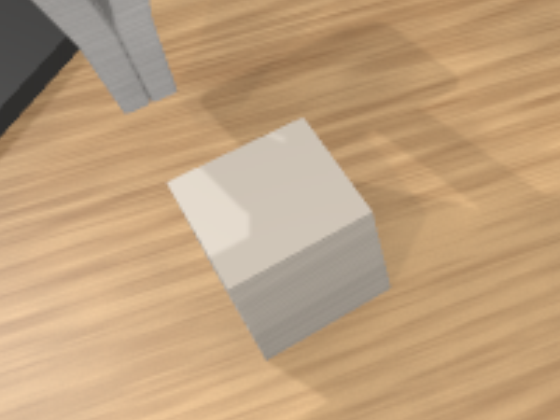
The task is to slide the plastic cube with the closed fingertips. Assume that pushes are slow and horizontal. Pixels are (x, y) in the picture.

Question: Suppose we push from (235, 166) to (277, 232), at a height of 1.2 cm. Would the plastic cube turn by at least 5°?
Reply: No.
